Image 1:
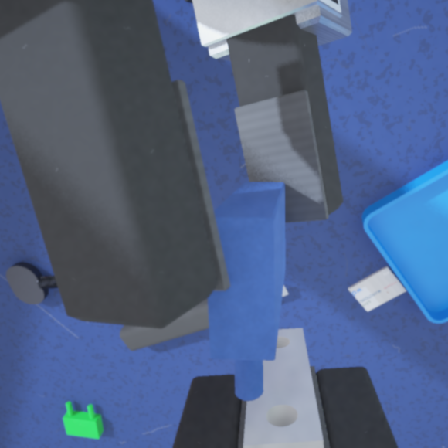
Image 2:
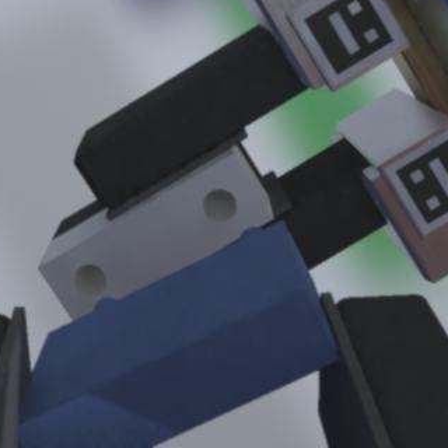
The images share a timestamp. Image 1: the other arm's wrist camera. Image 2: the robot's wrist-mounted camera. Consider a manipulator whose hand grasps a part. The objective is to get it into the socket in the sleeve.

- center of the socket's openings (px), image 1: [279, 373]
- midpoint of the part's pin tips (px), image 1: [257, 350]
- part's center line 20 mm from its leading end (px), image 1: [256, 268]
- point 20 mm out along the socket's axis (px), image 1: [275, 295]
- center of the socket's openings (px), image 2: [154, 243]
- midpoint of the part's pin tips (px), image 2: [181, 275]
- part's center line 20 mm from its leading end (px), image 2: [177, 331]
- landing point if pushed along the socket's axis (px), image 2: [182, 255]
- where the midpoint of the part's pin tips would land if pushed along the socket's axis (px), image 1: [259, 382]
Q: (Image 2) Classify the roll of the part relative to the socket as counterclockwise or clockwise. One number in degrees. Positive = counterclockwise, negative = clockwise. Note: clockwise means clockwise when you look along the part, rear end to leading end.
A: -5
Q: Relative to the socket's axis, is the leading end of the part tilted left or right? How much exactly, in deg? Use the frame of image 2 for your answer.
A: 0°
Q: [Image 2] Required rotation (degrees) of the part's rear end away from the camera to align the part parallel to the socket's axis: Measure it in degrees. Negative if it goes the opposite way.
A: 3
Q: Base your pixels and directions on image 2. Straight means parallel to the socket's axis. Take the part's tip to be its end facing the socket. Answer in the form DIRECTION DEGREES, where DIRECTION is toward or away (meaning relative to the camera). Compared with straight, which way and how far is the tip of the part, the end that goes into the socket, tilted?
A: away 3
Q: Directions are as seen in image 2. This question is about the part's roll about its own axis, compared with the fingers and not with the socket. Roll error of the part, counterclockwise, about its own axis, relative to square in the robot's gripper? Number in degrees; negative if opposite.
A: 25
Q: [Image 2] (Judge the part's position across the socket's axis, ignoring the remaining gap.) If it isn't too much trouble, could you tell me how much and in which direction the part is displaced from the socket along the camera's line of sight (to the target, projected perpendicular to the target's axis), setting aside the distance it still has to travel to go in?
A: 1.7 mm away from the camera
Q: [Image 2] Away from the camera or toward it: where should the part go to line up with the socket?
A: Toward it
